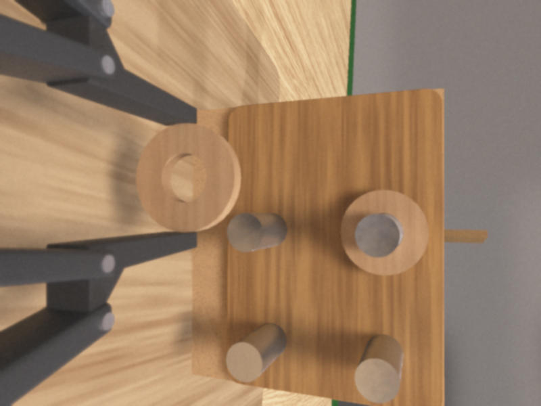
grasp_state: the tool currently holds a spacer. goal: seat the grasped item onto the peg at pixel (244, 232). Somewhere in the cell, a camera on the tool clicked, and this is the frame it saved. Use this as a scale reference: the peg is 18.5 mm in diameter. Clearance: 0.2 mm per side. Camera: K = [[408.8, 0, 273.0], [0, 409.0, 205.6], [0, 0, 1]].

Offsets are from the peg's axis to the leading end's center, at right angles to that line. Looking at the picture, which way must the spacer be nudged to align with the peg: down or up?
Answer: Down
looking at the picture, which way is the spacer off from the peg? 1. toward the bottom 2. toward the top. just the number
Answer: 2
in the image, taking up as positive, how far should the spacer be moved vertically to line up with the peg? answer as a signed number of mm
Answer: -22.6 mm
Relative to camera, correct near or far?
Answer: Near
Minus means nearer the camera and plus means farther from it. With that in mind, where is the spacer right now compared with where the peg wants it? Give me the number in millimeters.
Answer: +8.6 mm
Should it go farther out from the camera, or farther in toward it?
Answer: Farther in toward the camera, 8.6 mm.
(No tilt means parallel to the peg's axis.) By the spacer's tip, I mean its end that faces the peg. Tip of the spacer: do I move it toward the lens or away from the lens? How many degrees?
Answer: Toward the lens, 4°
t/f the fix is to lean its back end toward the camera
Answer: false
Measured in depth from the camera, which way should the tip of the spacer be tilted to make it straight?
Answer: Toward the camera
